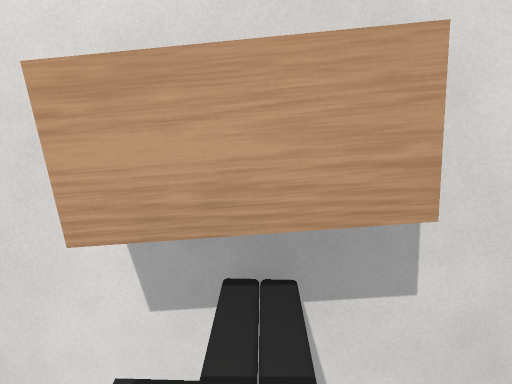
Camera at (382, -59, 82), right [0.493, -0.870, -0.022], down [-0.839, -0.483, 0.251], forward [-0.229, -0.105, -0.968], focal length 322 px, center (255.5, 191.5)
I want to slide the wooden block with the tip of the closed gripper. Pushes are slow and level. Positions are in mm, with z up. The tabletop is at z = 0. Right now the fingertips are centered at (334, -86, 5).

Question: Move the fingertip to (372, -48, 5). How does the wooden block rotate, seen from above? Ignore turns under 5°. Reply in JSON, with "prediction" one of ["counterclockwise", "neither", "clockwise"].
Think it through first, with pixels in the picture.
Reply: The push goes from (259, 313) to (199, 120).
In the picture, it goes mostly up.
The center of mass is at (242, 139).
The push's line passes left of the center of mass.
Pushing up, left of the center of mass, turns it clockwise.
Answer: {"prediction": "clockwise"}
